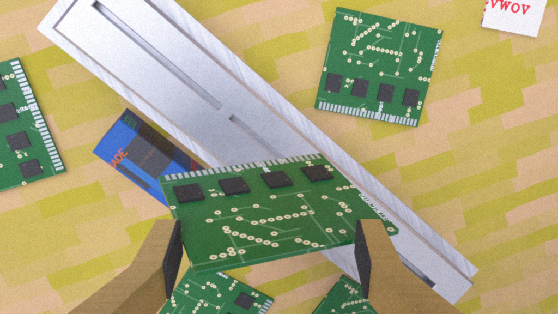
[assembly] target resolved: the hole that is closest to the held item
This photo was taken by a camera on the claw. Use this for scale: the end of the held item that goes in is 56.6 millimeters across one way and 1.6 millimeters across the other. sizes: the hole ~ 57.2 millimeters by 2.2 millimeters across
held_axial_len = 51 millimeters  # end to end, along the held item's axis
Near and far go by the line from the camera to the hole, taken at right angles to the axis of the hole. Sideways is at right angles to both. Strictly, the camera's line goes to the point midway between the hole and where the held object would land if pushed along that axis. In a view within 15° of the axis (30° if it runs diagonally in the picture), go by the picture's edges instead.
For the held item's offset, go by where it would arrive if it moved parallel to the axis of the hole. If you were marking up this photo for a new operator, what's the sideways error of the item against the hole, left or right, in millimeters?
Left, 14.2 mm
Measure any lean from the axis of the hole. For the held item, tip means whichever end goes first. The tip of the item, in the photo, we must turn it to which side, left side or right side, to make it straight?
right
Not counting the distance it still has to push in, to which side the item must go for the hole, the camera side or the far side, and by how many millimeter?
To the far side, 15.7 mm.
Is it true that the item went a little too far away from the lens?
No
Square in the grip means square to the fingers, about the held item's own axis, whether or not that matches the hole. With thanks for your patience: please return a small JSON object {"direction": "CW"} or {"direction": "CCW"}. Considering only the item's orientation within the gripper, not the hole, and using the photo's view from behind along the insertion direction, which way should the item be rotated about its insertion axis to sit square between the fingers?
{"direction": "CCW"}
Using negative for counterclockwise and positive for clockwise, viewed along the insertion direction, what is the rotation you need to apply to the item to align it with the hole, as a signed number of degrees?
+43°
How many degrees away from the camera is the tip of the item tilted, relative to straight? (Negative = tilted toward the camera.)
-15°
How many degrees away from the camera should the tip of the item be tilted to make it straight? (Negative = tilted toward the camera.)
15°
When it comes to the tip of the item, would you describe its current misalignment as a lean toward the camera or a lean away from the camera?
Toward
